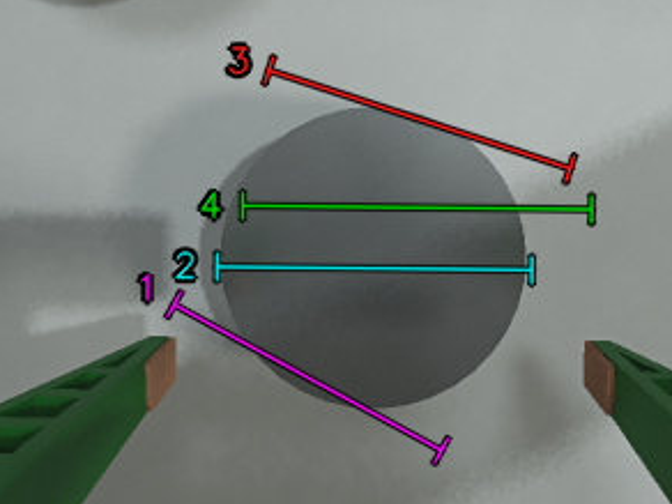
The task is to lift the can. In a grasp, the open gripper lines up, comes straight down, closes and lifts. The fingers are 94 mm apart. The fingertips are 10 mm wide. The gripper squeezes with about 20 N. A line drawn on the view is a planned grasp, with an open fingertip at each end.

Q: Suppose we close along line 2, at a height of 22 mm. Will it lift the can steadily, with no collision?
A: Yes.
